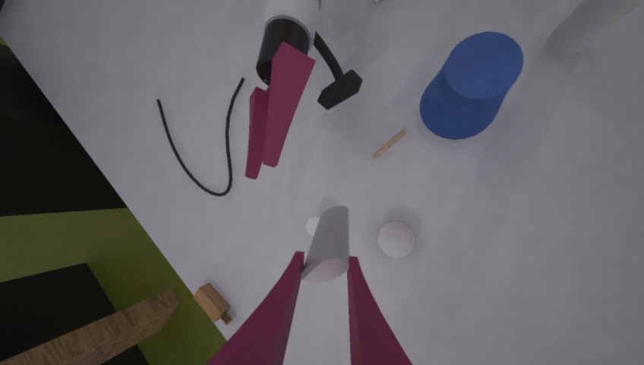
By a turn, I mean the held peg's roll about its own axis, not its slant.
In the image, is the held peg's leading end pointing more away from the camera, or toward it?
Away
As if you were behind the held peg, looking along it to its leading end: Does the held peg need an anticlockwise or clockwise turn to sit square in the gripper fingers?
Clockwise
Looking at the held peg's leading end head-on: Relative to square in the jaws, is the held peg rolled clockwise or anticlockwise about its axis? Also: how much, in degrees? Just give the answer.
Clockwise, 25°
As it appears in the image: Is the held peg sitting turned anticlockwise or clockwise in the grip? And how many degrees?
Anticlockwise, 25°
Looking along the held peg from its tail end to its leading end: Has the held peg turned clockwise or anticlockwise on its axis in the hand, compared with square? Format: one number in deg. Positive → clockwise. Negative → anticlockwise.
-25
